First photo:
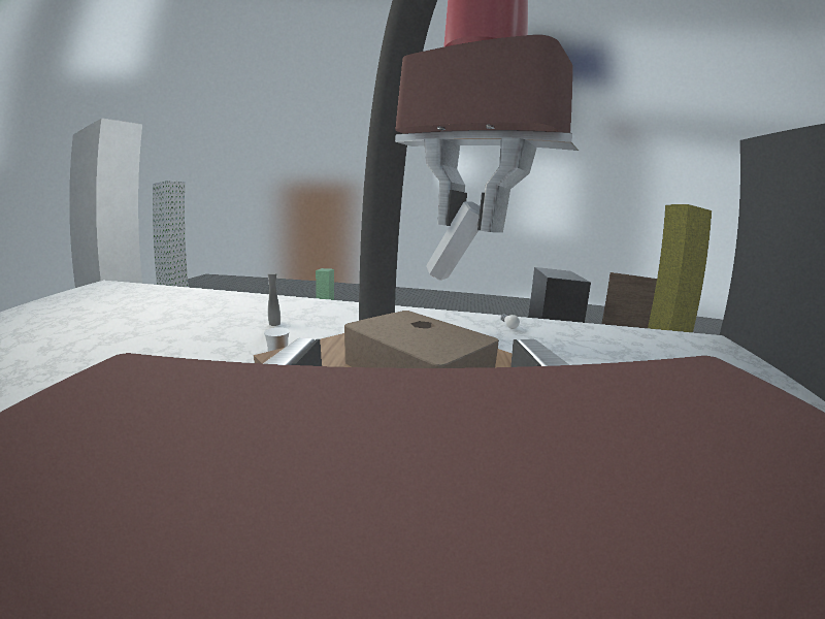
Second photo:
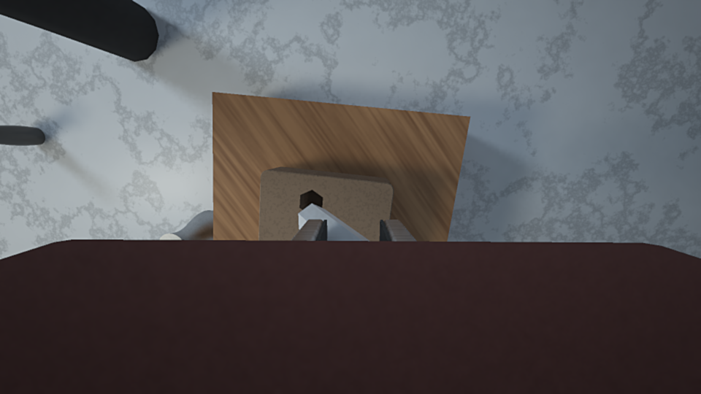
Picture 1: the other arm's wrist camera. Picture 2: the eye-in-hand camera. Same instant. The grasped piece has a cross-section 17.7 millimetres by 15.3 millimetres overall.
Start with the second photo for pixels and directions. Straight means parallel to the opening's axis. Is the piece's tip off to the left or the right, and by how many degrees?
The left, 33°

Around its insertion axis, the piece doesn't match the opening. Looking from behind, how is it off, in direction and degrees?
Counter-clockwise by 6°

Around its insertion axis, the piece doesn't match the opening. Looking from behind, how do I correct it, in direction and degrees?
Clockwise by 6°

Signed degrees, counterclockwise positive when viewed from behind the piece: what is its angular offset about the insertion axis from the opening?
+6

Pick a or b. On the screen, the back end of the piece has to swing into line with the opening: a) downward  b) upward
b

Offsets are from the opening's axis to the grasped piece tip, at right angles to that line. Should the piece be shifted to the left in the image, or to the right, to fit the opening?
It should be shifted to the left.
